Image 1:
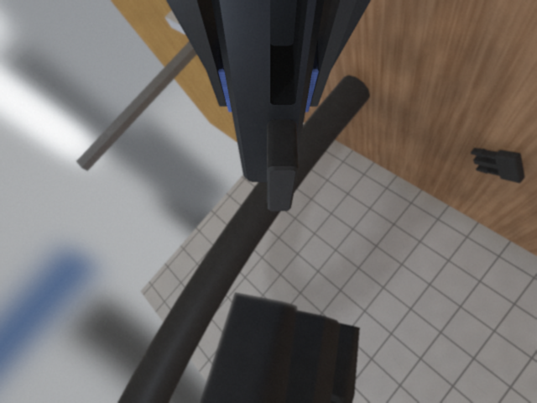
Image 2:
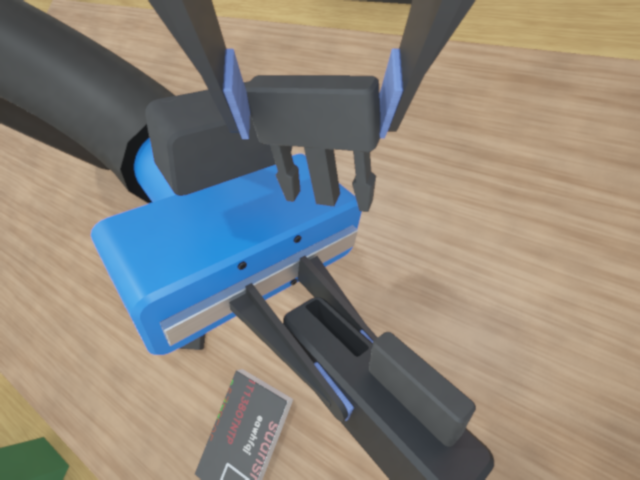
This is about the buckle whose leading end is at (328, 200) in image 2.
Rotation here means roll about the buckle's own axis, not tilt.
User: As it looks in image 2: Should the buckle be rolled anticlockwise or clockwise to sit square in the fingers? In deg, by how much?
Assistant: 22 degrees anticlockwise
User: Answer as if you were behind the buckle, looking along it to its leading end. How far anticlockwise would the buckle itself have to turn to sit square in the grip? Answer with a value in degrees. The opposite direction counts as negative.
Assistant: +22
